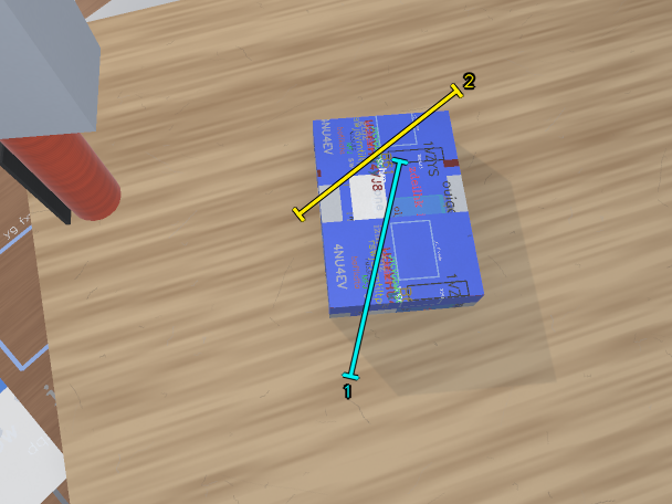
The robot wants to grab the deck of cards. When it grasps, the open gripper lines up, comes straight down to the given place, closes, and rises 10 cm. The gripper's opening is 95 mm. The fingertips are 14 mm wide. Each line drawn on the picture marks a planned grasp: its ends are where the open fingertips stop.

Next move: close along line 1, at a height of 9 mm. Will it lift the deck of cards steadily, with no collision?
No
